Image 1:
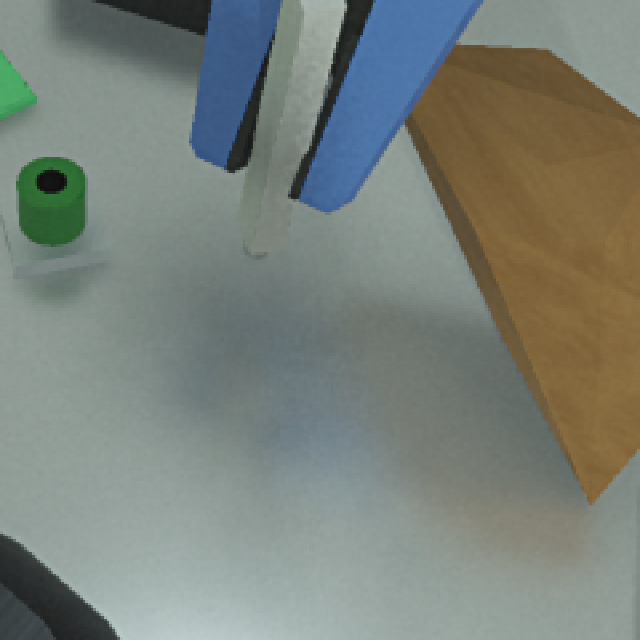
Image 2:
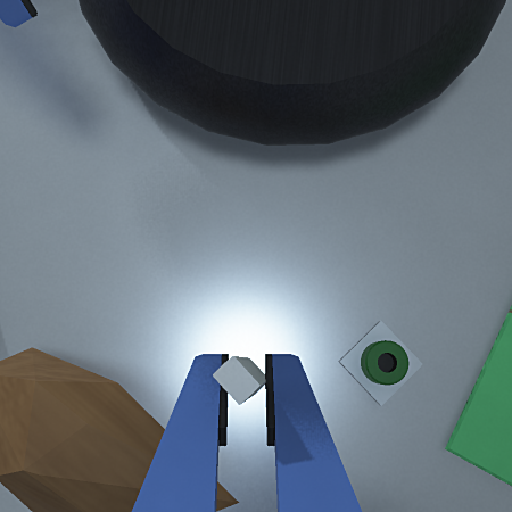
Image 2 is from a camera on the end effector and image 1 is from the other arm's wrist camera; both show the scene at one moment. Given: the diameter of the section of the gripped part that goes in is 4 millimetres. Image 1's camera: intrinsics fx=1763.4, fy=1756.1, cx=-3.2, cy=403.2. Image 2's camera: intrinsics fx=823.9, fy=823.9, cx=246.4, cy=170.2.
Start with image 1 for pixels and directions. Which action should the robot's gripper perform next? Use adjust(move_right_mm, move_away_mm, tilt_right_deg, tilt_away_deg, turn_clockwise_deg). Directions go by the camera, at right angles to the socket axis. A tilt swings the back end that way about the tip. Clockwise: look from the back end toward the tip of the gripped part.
adjust(-29.2, 11.7, -3, 2, 0)
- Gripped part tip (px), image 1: (255, 253)
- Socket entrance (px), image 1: (51, 181)
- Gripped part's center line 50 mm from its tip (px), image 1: (313, 5)
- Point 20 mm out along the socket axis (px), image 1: (48, 88)
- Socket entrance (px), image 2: (387, 362)
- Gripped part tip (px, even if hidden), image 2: (253, 375)
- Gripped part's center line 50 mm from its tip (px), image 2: (237, 379)
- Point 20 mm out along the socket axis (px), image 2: (403, 362)
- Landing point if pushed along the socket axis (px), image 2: (253, 375)
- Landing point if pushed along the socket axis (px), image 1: (255, 254)
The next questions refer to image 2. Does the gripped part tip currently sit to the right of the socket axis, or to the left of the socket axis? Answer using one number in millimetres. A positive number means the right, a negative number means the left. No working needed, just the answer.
-31.3
